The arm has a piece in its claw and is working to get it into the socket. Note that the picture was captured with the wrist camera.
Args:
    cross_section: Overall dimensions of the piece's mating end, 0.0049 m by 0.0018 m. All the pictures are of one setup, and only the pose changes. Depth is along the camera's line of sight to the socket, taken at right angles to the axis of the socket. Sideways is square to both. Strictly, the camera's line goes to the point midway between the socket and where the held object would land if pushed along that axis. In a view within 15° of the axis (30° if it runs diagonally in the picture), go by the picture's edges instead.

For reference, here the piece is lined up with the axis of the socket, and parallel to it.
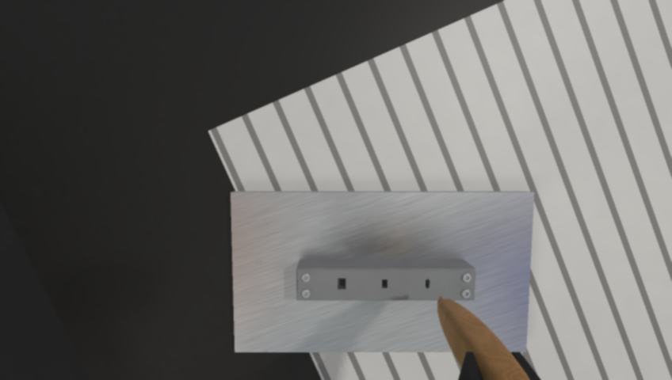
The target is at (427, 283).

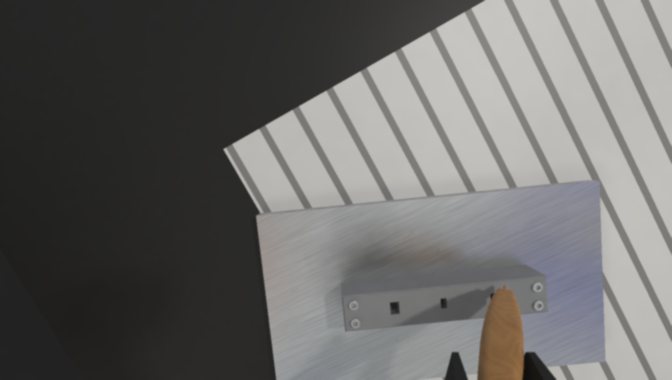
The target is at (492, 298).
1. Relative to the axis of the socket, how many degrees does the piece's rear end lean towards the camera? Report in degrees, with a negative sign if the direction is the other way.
17
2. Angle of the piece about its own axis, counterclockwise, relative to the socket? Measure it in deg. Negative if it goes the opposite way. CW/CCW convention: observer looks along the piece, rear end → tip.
-6

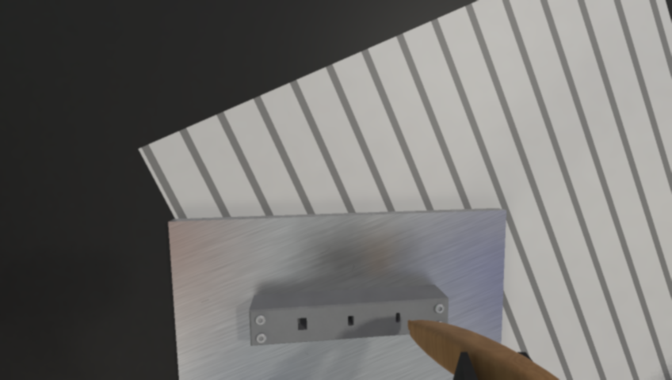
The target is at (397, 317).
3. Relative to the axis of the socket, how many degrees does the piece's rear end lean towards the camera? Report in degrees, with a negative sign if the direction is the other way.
6
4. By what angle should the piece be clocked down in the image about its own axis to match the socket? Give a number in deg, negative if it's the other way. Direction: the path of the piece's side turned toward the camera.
1
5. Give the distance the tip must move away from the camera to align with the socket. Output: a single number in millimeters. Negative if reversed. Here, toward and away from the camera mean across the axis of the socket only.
-1.8

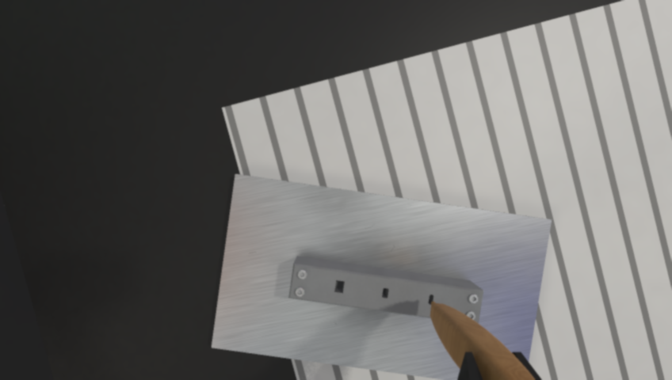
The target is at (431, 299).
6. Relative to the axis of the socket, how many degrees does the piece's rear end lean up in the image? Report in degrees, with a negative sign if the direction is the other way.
0
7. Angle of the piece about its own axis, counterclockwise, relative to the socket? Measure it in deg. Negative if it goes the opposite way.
2
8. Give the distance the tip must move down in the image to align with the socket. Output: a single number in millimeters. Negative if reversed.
0.3

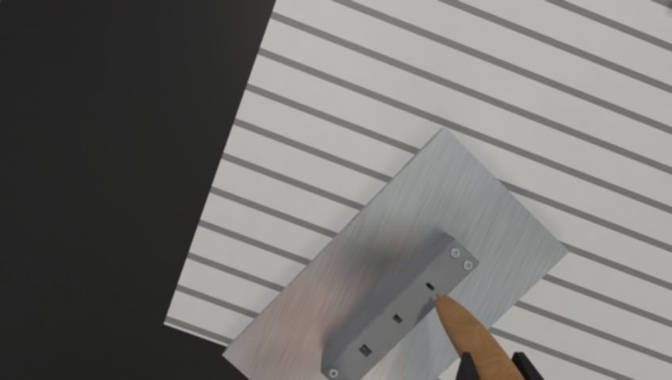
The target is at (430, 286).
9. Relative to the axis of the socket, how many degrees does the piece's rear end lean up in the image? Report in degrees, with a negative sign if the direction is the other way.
-2
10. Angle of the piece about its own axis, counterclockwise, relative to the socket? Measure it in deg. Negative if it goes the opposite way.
-17
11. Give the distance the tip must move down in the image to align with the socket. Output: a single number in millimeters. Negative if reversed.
-1.9

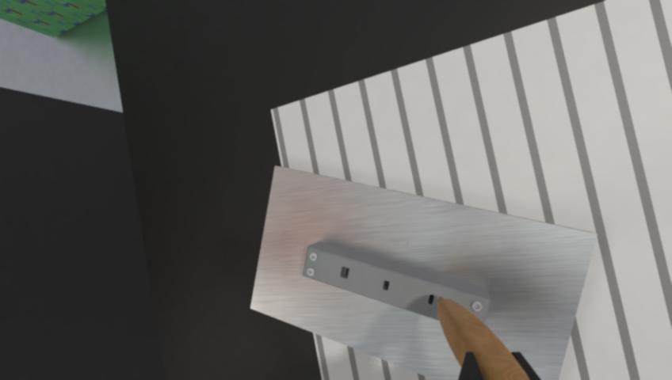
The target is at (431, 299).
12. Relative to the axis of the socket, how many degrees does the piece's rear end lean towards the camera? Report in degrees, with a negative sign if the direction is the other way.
0
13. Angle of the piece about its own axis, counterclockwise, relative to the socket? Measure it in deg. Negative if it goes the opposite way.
11
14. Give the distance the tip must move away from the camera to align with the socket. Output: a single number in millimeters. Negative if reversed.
3.2

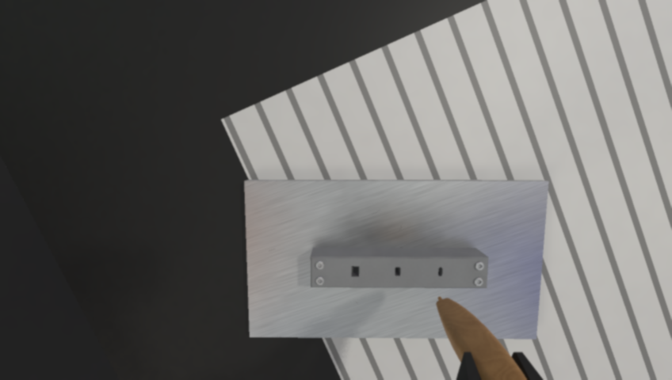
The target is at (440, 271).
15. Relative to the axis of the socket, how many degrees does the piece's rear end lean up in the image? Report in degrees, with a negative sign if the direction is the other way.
2
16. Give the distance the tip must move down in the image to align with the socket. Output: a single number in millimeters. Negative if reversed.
-5.1

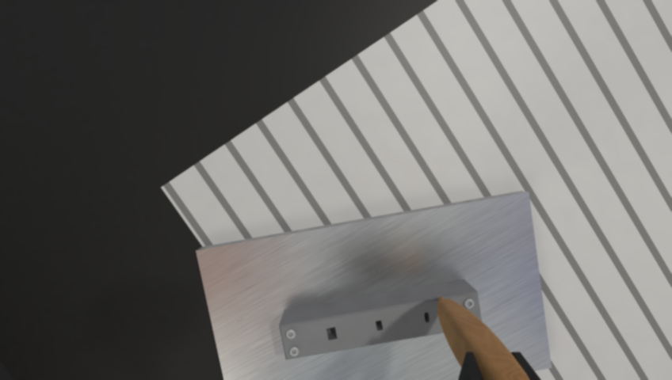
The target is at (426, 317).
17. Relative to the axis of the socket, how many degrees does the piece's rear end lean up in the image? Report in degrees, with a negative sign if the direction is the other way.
0
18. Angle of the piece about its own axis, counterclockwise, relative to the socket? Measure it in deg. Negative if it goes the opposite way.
-10
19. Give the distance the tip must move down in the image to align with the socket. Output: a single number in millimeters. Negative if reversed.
9.2
